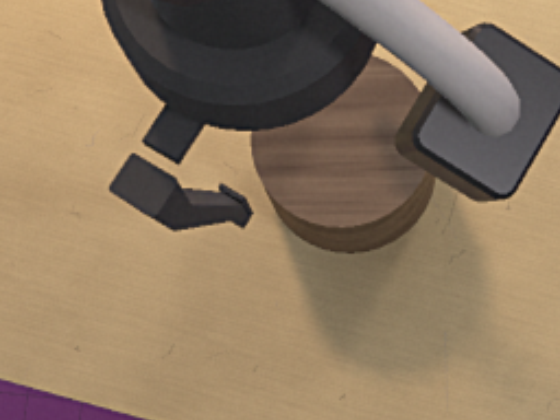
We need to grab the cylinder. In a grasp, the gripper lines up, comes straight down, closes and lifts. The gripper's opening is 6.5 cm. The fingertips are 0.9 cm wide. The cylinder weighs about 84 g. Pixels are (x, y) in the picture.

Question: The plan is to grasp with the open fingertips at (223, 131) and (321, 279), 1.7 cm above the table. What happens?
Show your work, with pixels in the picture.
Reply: Way in: clear.
The fingers overlap it by 2.8 cm from their tips.
They only catch its edge, so the first finger pushes it aside.
Answer: A finger catches its edge, and pushes it aside.
